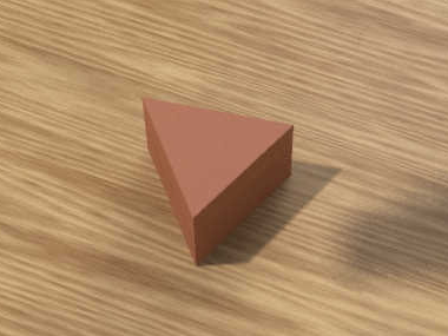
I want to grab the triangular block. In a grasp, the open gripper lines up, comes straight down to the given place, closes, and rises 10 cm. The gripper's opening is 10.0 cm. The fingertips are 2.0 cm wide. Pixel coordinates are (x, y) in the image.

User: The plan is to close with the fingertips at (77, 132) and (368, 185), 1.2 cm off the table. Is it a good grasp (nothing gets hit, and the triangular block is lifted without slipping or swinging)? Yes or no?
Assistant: Yes
